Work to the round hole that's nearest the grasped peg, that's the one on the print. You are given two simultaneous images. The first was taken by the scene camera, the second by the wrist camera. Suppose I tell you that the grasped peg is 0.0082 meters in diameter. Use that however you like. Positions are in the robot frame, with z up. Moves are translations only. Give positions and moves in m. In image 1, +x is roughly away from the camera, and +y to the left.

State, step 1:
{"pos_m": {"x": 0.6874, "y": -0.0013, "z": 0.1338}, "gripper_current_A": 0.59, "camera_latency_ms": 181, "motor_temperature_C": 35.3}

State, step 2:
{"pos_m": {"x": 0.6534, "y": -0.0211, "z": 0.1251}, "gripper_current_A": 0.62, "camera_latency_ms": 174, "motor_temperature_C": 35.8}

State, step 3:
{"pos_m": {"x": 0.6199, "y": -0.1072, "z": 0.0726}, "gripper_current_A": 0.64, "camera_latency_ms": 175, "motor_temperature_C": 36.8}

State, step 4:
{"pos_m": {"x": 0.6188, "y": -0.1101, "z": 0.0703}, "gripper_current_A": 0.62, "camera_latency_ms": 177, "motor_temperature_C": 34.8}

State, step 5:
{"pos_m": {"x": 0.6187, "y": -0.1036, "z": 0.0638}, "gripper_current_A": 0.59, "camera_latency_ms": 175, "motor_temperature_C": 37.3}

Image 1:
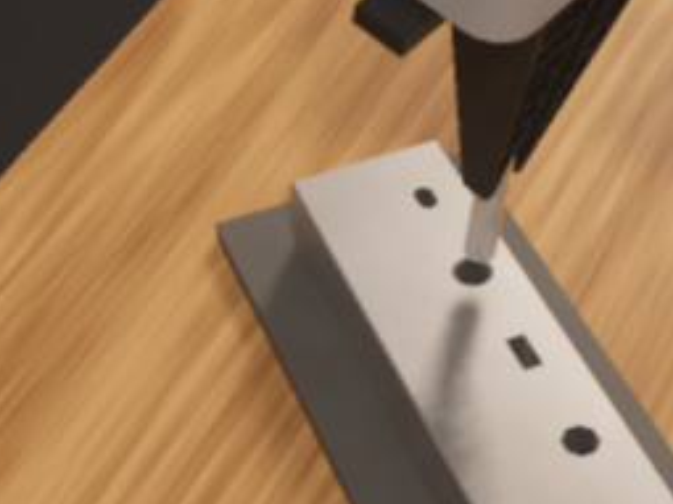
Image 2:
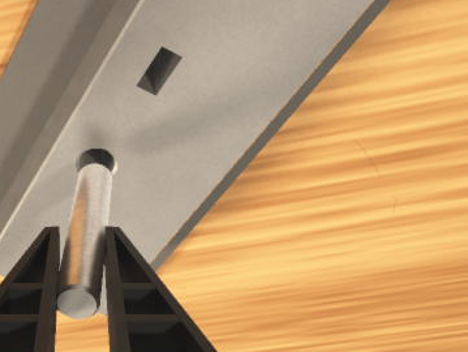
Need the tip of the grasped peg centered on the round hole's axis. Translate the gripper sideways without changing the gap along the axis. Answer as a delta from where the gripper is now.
{"x": 0.0009, "y": 0.0016, "z": 0.0000}

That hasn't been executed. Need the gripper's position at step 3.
{"x": 0.6199, "y": -0.1072, "z": 0.0726}

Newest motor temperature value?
37.3 C
